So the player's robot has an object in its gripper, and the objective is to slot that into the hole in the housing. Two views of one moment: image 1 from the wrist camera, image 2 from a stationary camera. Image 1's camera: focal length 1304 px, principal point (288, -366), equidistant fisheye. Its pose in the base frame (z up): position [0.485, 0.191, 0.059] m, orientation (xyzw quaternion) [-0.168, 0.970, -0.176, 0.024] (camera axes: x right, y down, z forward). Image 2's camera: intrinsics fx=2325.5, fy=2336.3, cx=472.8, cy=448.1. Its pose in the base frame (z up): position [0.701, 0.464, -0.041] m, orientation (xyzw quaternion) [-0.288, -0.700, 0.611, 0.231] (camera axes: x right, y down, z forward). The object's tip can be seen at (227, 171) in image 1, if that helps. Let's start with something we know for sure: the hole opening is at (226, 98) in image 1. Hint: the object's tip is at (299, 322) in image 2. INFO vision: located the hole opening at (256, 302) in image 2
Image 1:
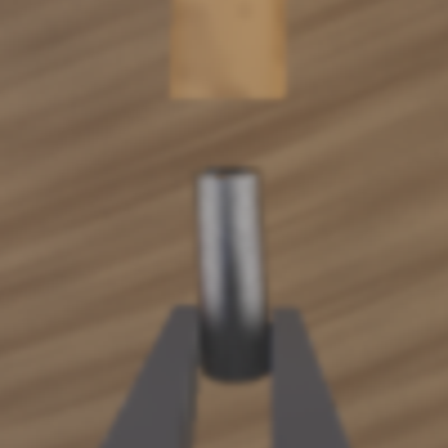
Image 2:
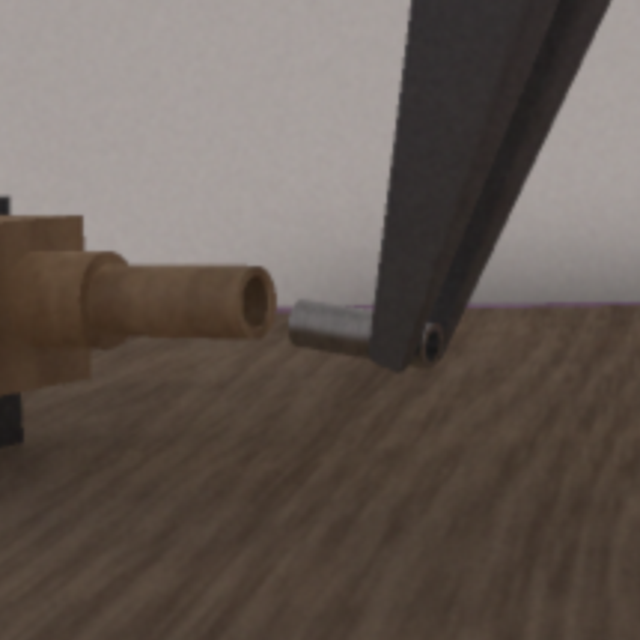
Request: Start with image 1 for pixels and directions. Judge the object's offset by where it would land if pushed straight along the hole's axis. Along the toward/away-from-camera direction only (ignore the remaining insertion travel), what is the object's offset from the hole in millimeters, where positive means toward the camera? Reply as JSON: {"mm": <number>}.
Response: {"mm": -2.8}
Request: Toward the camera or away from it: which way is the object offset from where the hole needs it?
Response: Away
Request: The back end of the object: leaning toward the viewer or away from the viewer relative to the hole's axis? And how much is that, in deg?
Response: Away, 8°
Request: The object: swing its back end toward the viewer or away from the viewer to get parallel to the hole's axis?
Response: Toward
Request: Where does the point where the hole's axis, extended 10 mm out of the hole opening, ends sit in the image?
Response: (225, 199)
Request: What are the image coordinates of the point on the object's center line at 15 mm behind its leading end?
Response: (233, 313)
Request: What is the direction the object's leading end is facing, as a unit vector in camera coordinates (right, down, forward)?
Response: [-0.04, -0.98, 0.22]
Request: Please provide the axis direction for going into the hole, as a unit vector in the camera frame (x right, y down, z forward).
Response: [0.00, -0.94, 0.35]
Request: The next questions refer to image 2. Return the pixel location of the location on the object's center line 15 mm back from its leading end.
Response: (391, 338)
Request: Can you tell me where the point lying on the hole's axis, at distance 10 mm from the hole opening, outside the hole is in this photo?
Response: (314, 303)
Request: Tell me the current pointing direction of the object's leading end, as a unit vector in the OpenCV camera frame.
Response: [-0.90, -0.17, 0.39]
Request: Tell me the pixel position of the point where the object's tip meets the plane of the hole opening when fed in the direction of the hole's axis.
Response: (257, 321)
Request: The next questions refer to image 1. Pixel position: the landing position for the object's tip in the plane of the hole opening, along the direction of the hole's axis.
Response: (227, 98)
